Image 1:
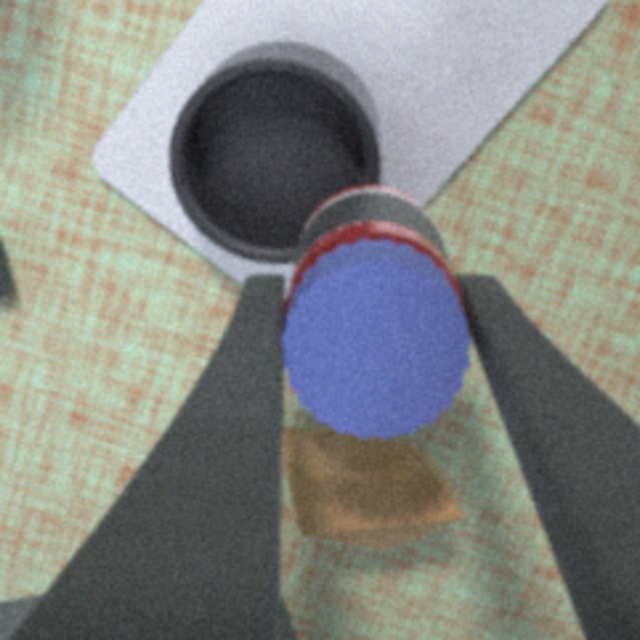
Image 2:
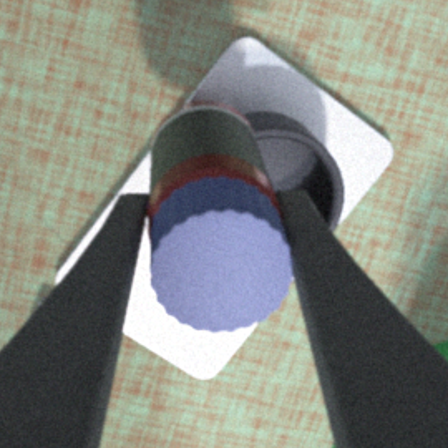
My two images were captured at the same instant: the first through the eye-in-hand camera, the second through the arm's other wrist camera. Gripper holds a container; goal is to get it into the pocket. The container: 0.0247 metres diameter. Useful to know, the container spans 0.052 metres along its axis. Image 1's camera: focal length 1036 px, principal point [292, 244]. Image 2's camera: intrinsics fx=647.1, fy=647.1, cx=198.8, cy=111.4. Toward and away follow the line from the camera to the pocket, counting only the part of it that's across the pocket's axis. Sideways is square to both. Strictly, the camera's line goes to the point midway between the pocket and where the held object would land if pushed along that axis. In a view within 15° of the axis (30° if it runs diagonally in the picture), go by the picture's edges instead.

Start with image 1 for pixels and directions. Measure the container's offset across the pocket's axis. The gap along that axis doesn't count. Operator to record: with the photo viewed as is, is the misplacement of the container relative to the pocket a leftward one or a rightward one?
Rightward

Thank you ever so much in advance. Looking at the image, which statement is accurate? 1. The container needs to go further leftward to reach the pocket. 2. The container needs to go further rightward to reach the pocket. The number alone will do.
1

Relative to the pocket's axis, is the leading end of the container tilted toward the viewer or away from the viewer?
Away

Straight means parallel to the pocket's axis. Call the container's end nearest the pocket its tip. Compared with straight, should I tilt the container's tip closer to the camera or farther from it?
Closer to the camera.

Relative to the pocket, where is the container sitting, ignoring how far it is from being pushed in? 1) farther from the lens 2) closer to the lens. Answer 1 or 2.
1
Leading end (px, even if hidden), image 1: [370, 253]
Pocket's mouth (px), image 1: [273, 165]
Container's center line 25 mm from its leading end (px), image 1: [372, 292]
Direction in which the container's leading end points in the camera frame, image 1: [0.06, -0.23, 0.97]
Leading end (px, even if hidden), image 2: [203, 146]
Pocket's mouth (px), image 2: [272, 200]
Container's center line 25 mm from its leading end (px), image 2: [210, 195]
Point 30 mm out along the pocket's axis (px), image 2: [300, 253]
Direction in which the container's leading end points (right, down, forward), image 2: [-0.05, -0.35, 0.94]
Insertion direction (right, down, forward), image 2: [-0.08, -0.22, 0.97]
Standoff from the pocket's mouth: 1.5 mm
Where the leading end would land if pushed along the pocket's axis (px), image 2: [202, 144]
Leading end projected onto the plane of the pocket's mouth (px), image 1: [370, 250]
